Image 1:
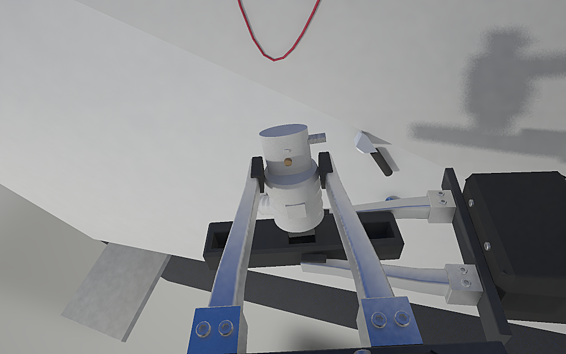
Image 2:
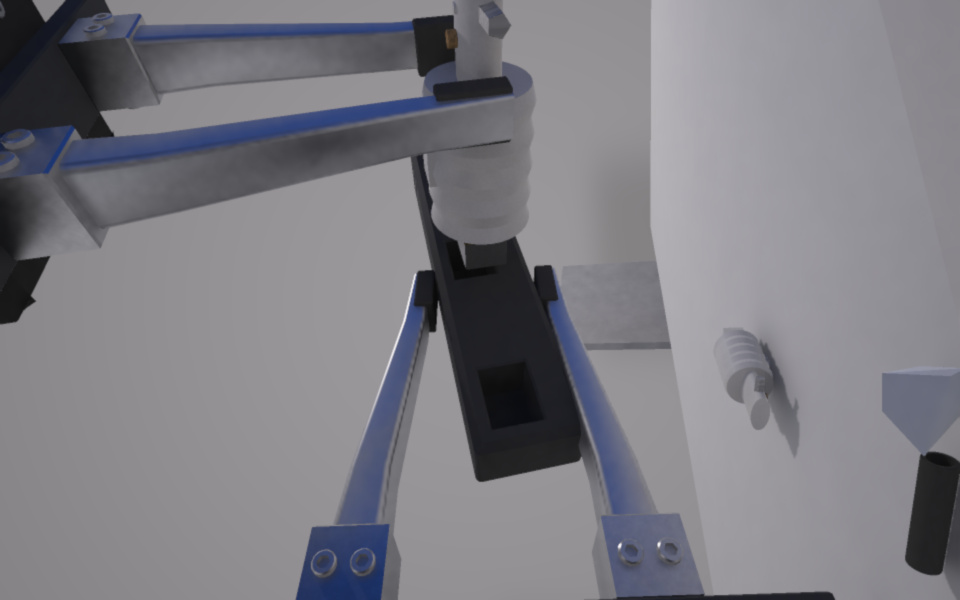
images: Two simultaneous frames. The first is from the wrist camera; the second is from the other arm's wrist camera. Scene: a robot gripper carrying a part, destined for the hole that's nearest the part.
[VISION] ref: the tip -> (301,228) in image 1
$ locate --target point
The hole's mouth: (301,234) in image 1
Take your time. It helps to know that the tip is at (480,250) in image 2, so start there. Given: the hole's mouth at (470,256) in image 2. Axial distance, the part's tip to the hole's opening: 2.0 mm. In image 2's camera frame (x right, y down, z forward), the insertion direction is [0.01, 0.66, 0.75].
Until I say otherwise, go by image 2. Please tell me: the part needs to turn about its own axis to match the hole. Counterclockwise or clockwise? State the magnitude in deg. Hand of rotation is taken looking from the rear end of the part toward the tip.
0°
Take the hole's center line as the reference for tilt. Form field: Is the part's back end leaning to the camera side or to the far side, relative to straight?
The back end leans 5° to the far side.
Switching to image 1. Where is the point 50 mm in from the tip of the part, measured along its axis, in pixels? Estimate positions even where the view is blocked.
(292,178)
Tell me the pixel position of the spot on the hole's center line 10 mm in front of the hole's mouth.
(301,226)
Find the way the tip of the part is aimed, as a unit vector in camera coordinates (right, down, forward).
[0.16, 0.74, 0.65]
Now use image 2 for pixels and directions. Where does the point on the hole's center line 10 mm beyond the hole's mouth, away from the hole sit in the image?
(469,234)
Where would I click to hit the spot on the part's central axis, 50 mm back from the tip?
(478,109)
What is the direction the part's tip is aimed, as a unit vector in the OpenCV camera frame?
[0.01, 0.73, 0.69]
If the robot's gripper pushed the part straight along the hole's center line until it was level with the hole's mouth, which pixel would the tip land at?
(480,255)
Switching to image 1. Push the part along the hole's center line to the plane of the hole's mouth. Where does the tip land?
(301,230)
